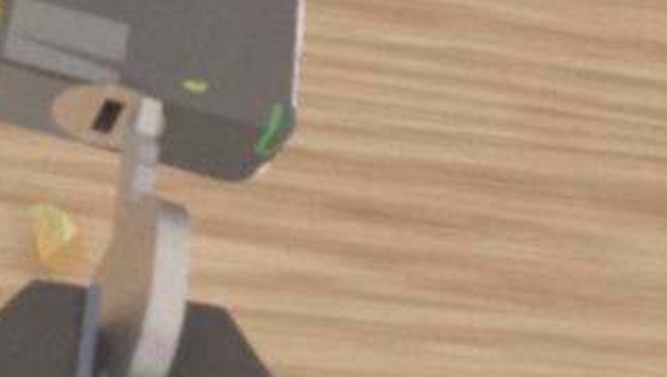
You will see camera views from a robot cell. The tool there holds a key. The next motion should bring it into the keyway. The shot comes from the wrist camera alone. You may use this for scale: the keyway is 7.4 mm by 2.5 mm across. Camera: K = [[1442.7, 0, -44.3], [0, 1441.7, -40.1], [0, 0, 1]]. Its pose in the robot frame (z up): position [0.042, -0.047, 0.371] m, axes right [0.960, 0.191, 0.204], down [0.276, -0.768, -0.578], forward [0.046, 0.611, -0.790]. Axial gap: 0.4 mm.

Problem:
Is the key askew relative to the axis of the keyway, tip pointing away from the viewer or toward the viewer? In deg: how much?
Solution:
Away, 14 degrees
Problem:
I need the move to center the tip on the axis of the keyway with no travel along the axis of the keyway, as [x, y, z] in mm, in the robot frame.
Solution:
[-2.5, 0.0, -6.6]
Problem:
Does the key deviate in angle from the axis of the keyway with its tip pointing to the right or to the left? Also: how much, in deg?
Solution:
Left, 1 degree
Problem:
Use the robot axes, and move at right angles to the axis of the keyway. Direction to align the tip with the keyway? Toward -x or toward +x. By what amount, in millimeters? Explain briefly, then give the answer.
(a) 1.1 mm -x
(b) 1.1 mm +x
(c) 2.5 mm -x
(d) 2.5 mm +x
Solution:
Move to the right ≈ -3.9 mm, along [0.98, 0.00, 0.22]
Move away from the viewer ≈ 5.9 mm, along [0.22, 0.01, -0.98]
x: -3.9 × 0.98 + 5.9 × 0.22 = -2.5 mm
Answer: c
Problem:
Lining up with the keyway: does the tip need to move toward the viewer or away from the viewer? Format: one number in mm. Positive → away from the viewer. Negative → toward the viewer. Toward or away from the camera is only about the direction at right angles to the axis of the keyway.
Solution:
5.9
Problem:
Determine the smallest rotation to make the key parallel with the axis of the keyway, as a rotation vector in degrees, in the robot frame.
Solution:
[14, 0, 2]
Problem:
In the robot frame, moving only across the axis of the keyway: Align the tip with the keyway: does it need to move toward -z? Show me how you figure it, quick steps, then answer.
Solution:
Move to the right ≈ -3.9 mm, along [0.98, 0.00, 0.22]
Move away from the viewer ≈ 5.9 mm, along [0.22, 0.01, -0.98]
z: -3.9 × 0.22 + 5.9 × -0.98 = -6.6 mm
Answer: Yes
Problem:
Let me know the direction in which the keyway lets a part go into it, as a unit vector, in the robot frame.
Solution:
[0.00, 1.00, 0.01]
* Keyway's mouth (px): (107, 116)
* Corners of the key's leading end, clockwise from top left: (140, 87), (157, 93), (150, 106), (133, 100)
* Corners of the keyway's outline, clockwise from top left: (105, 97), (126, 103), (109, 135), (88, 129)
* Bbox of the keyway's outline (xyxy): [88, 97, 126, 135]
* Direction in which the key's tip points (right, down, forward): [0.17, -0.60, 0.78]
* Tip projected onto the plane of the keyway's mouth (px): (146, 93)
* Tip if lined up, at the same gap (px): (107, 119)
